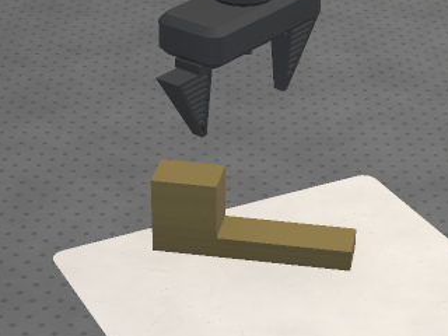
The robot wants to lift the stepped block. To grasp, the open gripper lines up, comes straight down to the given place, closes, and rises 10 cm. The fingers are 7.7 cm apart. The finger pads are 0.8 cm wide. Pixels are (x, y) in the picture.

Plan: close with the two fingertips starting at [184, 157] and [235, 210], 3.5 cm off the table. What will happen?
A finger catches its edge, and pushes it aside.
